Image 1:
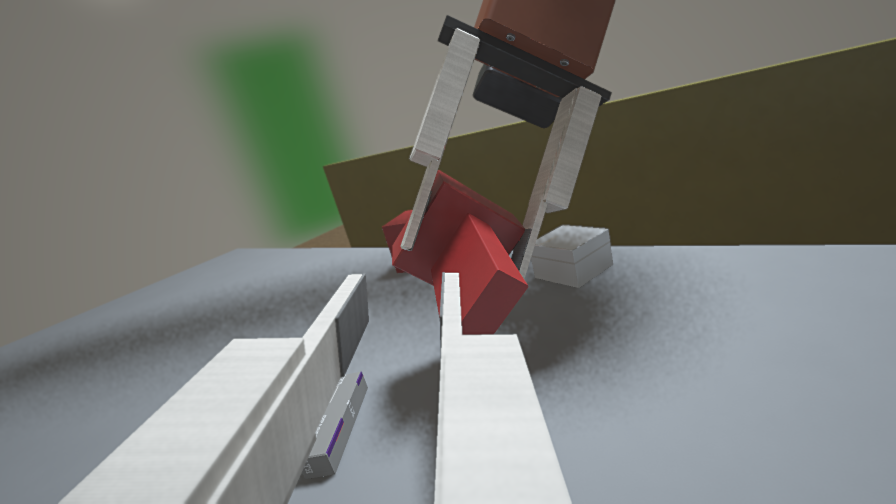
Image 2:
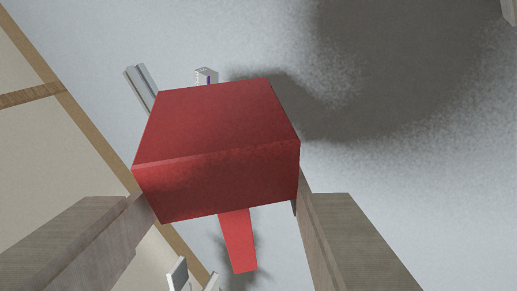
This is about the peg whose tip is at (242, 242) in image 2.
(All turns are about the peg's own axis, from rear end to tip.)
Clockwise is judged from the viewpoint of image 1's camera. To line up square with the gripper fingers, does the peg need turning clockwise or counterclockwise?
counterclockwise
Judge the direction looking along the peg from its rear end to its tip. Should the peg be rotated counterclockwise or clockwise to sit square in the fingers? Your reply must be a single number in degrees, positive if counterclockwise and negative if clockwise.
-10
